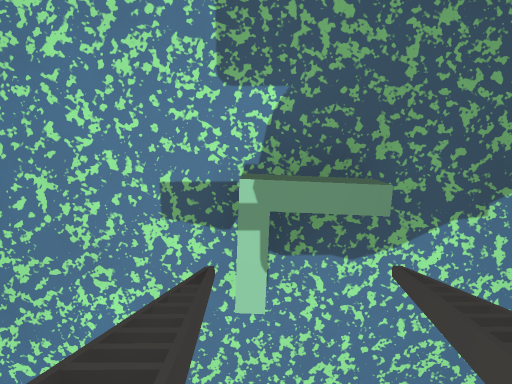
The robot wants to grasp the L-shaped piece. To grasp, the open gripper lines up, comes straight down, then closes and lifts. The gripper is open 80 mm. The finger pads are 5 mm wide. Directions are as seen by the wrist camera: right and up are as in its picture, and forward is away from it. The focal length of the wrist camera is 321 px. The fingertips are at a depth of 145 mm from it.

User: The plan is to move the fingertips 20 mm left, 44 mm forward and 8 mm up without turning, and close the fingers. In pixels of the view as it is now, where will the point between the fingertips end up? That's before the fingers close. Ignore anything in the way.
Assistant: (259, 239)

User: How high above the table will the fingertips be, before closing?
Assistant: 11 mm

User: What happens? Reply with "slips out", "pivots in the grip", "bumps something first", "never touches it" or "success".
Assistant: success

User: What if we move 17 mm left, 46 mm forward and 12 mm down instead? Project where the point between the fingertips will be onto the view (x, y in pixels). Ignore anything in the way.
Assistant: (263, 272)

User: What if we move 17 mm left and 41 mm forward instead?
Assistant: (263, 253)

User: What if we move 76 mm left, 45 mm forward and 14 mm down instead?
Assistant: (163, 275)

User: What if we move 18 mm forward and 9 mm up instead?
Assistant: (298, 244)

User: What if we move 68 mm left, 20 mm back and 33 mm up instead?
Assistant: (135, 199)
